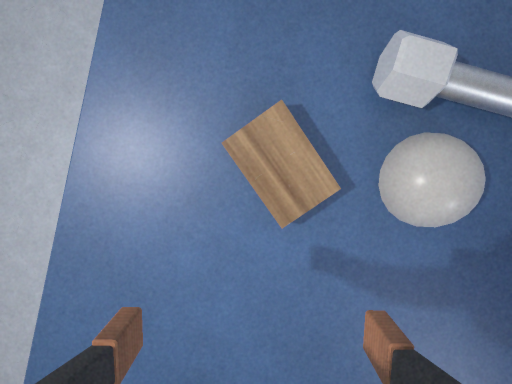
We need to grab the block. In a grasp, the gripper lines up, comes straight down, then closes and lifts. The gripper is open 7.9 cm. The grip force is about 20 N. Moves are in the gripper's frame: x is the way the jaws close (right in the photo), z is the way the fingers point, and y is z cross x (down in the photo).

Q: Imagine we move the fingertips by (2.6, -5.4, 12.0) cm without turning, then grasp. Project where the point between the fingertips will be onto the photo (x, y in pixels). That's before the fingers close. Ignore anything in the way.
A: (290, 164)

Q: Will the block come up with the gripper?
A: No

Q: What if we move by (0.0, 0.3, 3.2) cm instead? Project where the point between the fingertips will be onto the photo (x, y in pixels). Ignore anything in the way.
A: (253, 291)

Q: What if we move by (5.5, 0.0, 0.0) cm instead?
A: (406, 330)

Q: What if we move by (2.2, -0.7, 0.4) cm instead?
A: (313, 305)

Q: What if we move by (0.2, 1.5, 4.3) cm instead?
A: (257, 305)

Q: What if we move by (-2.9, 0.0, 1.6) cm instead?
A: (183, 303)

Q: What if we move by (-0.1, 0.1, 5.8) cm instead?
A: (251, 266)

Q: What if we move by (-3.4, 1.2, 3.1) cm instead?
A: (181, 310)
